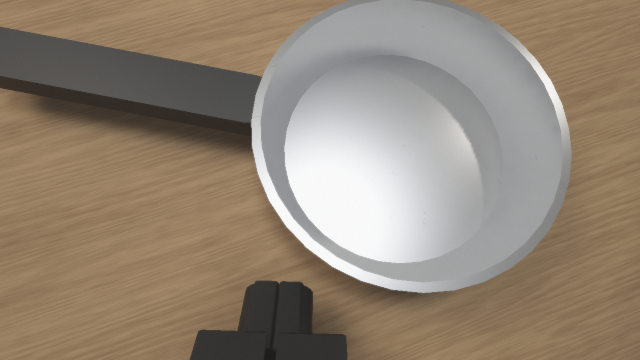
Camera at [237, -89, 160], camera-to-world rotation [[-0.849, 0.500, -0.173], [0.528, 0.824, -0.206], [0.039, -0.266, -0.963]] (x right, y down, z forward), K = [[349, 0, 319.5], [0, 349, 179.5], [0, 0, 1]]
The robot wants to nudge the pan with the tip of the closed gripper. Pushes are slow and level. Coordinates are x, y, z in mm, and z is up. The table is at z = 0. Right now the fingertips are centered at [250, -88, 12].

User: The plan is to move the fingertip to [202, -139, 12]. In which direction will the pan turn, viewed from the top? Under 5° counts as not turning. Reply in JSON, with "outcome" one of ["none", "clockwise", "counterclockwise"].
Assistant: {"outcome": "clockwise"}

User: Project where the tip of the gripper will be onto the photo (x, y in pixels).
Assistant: [314, 137]
